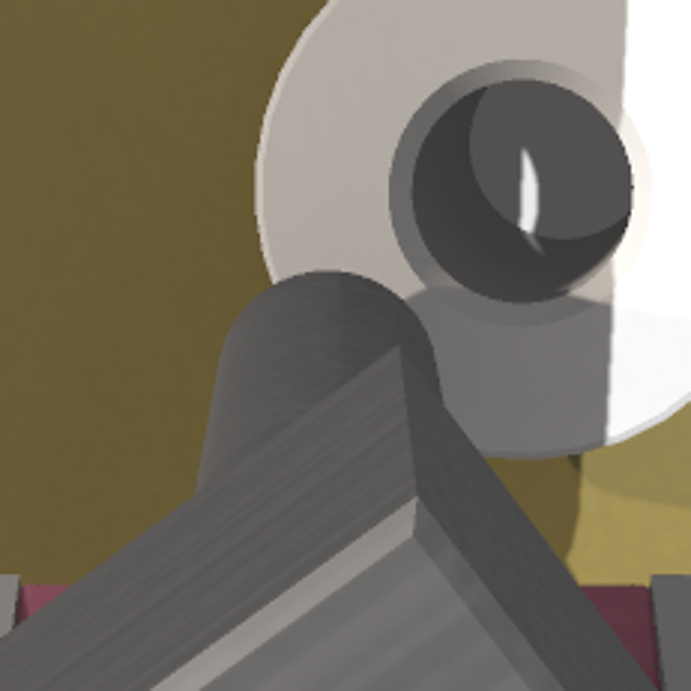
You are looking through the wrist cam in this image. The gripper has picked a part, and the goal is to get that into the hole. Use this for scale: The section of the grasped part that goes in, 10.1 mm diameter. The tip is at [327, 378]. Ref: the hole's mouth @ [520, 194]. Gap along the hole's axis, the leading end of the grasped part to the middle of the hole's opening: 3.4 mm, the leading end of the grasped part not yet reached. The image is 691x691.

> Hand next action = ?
Tilt the part's rear end 8.3 deg left, pivoting on its tip. Move the part 8.5 mm right and 8.2 mm up in the image. Then guide it straight in.
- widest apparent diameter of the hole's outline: 225 px
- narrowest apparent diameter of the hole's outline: 221 px
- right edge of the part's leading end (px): [426, 377]
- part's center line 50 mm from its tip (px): [327, 678]
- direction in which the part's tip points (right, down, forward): [0.00, -0.28, 0.96]
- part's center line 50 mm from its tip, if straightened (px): [94, 629]
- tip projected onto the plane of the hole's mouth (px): [338, 366]
